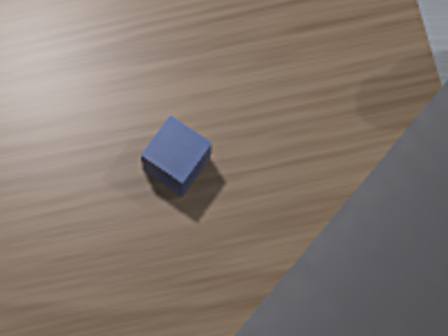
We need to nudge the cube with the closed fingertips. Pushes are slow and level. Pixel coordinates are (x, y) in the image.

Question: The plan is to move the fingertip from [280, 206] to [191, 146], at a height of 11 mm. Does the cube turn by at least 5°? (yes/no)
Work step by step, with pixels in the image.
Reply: In the image, it goes mostly left.
The center of mass is at [176, 156].
The push's line passes above the center of mass.
Pushing left, above the center of mass, turns it counterclockwise.
Answer: yes
